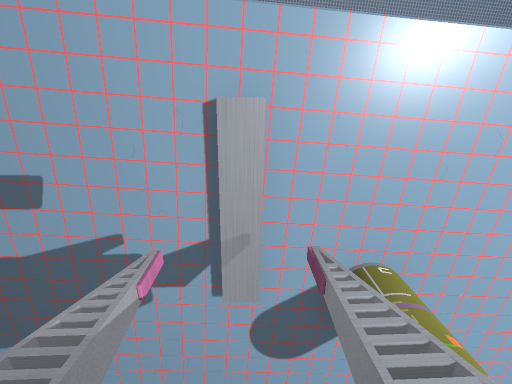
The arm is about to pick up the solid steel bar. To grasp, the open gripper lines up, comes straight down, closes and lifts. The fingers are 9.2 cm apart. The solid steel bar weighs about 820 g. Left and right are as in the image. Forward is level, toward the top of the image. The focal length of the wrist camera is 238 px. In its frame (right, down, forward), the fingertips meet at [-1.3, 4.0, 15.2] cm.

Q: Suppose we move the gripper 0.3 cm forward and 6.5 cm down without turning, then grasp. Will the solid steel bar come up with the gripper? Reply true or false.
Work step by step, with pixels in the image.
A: Open fingertips: [187, 210] and [290, 208]
Their height above the table: 0.4 cm
Way in: clear.
The fingers overlap it by 1.2 cm from their tips.
Width at the pads: 3.5 cm
Once gripped, the pads press on it head-on.
Weight: about 820 g
Center of mass: [241, 211], 0.0 cm horizontally from the middle of where it's gripped
The pads can hold that.
Answer: true
